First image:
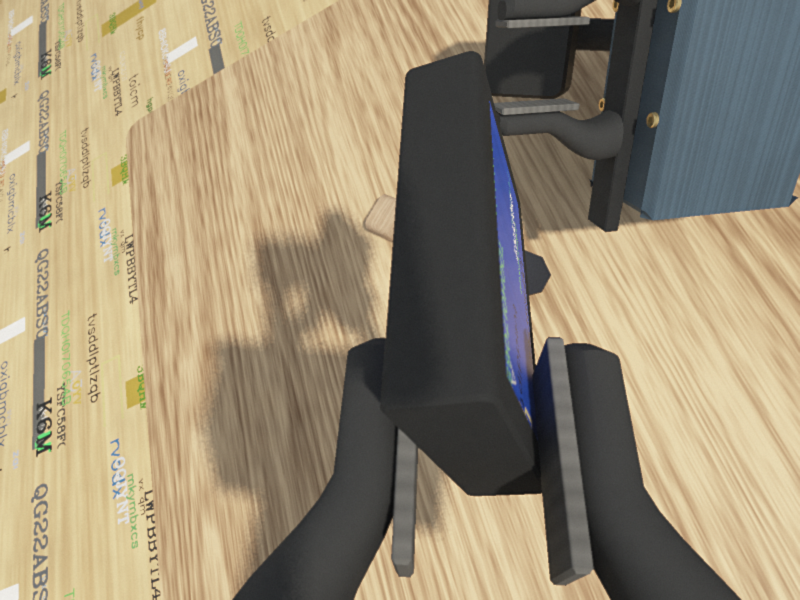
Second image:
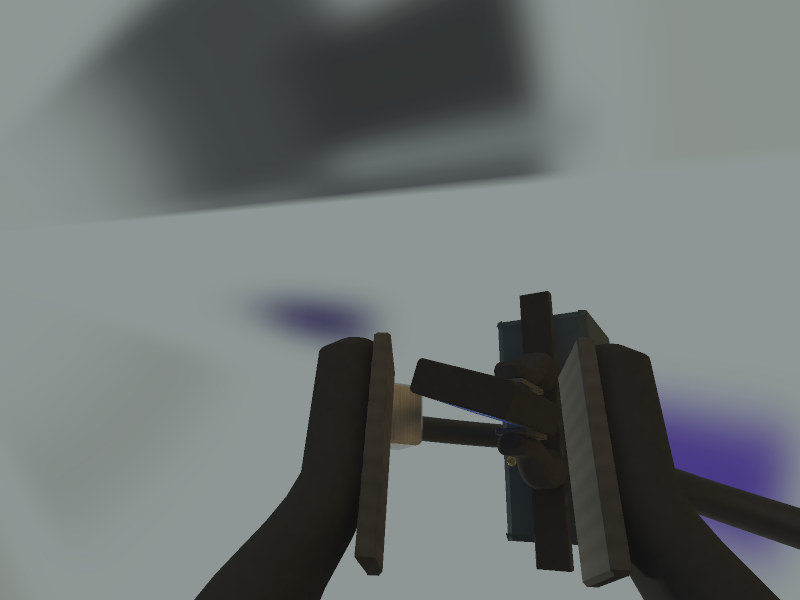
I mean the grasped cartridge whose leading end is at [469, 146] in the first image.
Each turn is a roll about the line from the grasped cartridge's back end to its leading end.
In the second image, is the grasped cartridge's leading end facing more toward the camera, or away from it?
Toward
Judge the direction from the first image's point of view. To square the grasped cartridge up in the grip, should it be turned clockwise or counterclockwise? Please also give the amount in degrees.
Clockwise, 18 deg
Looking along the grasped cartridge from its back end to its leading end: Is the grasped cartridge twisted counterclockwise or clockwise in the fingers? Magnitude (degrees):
Counterclockwise, 18 deg
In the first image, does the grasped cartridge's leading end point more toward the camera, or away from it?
Away
